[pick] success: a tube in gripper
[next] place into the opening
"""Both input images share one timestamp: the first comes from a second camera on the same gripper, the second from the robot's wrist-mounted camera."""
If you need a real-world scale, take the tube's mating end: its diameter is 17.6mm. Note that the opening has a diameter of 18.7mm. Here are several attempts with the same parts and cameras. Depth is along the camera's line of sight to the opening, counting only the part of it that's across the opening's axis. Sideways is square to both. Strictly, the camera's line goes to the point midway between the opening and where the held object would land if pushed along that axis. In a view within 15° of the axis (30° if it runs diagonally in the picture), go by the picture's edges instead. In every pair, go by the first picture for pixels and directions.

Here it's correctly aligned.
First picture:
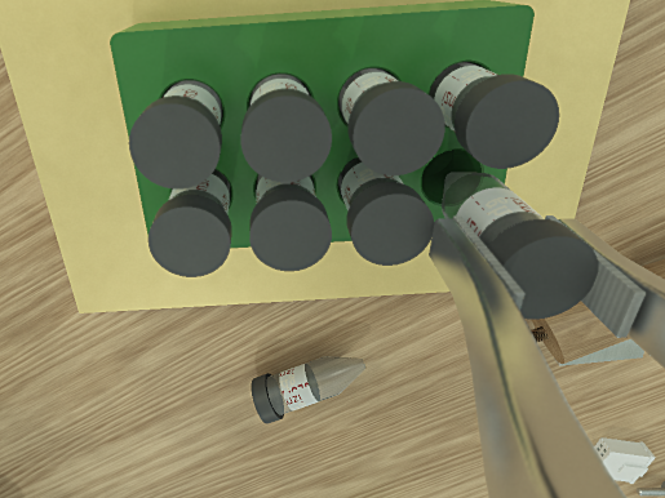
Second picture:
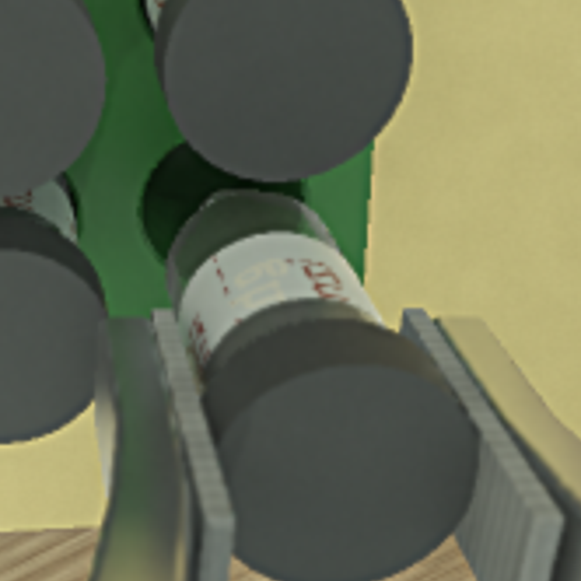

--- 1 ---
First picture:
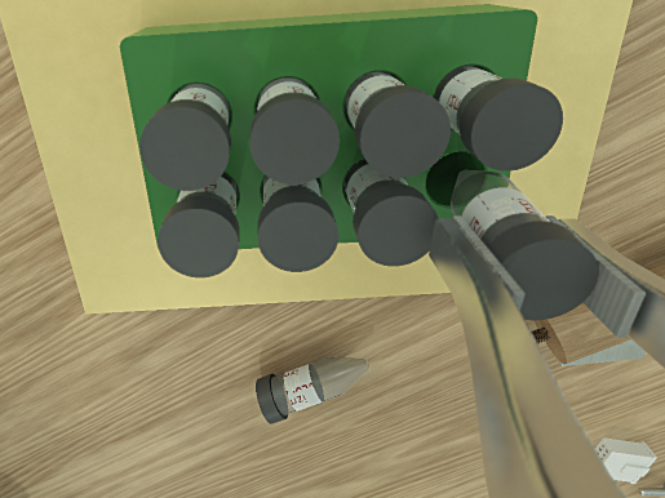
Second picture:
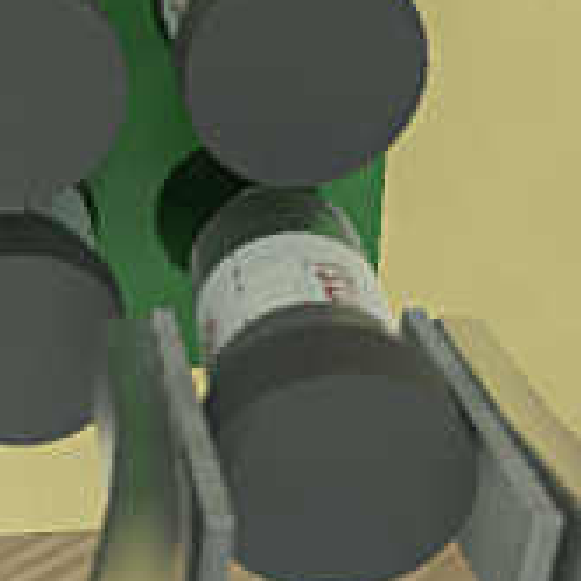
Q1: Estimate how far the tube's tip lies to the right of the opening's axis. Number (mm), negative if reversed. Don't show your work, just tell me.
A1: 2.7

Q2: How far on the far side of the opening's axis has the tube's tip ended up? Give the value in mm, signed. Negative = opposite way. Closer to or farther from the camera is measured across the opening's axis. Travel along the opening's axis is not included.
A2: -0.2

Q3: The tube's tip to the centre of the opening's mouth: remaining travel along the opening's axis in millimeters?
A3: 1.7 mm

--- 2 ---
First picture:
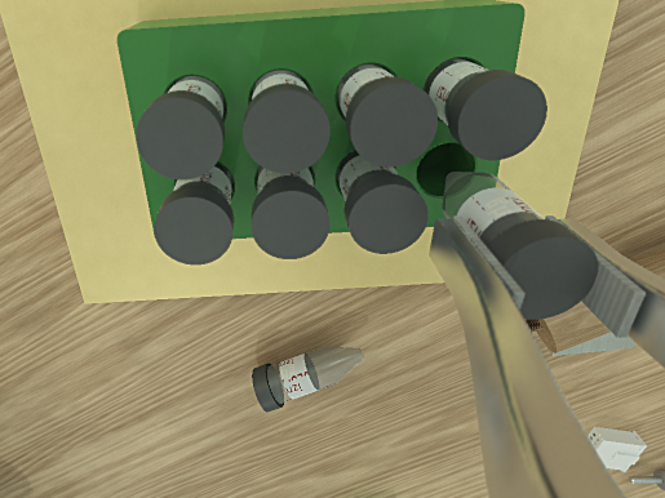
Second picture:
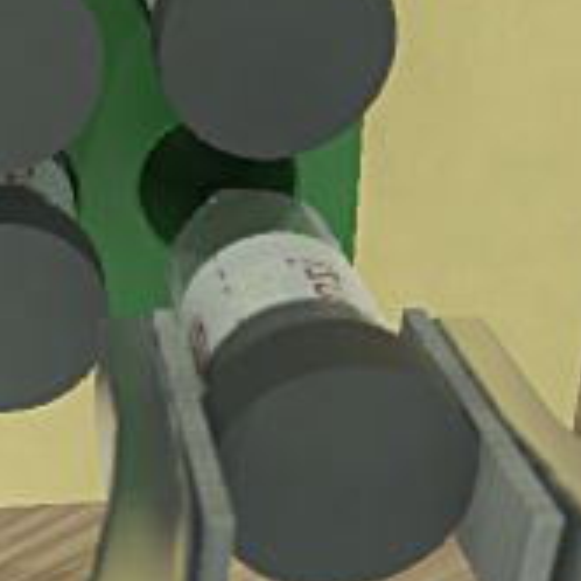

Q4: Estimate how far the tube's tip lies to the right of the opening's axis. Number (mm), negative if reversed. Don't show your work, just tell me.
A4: 0.0

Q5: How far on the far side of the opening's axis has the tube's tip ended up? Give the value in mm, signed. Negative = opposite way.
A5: -0.1

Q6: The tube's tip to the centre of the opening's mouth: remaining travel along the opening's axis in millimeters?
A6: 5.9 mm

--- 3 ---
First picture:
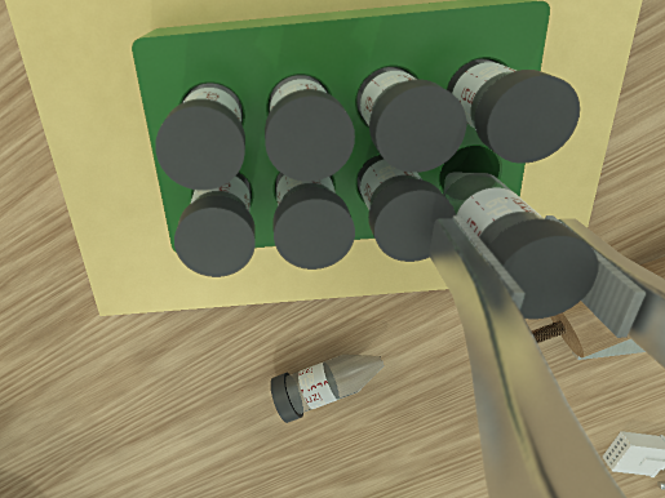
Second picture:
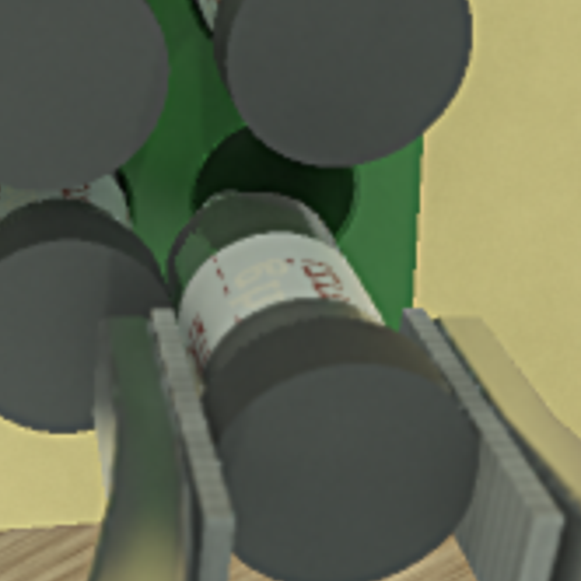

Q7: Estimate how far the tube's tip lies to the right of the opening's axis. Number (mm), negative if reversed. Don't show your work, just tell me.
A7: -4.8

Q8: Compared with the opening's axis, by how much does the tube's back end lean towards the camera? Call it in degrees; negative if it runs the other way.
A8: 0

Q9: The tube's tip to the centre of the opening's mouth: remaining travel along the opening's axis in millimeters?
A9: 1.7 mm

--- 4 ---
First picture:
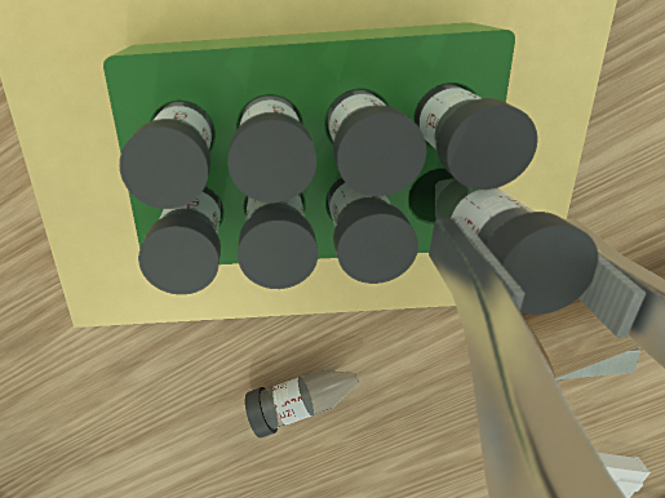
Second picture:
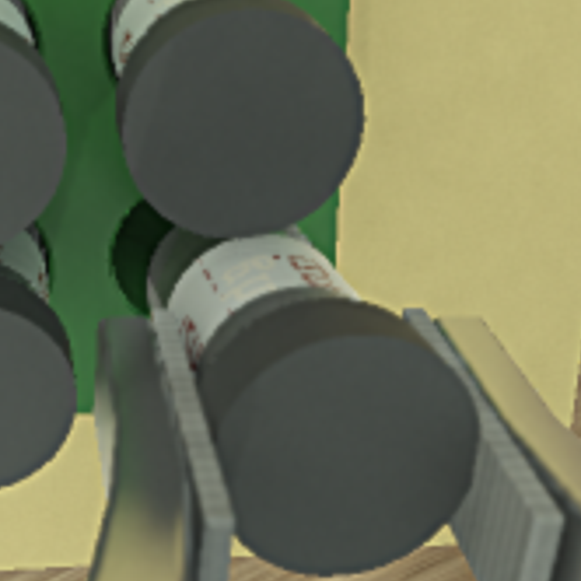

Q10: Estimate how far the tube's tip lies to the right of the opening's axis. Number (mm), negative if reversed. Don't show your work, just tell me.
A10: 2.6

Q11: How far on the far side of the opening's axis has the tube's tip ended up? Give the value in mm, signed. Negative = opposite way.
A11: -2.4

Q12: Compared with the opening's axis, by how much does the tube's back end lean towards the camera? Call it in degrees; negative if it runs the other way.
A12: 1

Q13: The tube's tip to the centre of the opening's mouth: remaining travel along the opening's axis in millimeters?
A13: 0.4 mm

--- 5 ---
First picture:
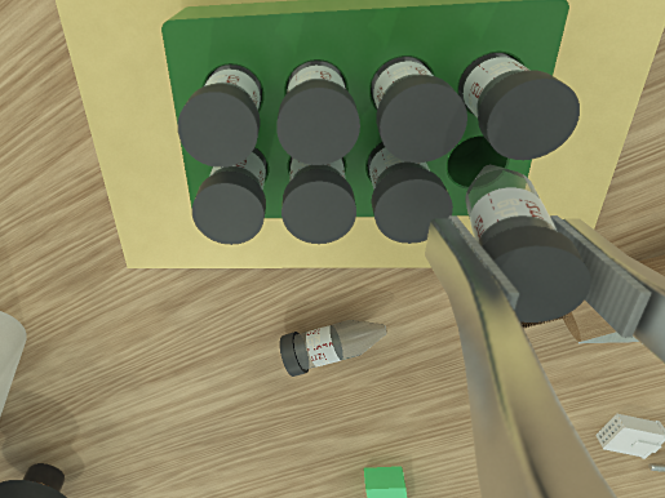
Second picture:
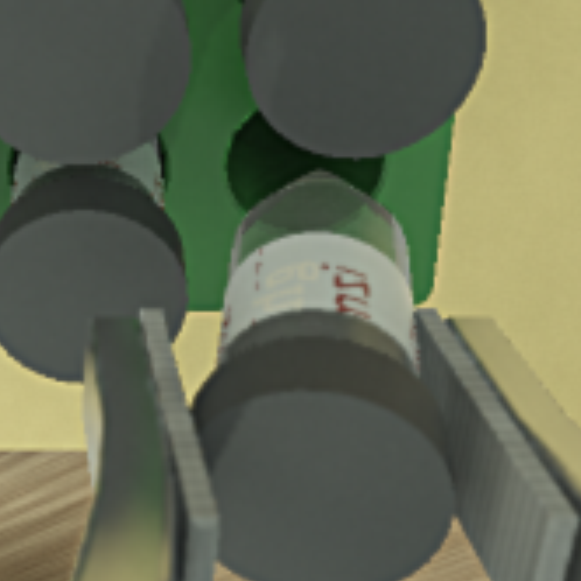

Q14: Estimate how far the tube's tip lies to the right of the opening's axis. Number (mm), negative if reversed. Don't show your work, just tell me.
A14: 1.5

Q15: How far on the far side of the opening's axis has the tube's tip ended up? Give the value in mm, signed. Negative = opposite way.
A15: -1.5

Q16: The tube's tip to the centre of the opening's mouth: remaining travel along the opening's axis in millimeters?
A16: 9.7 mm
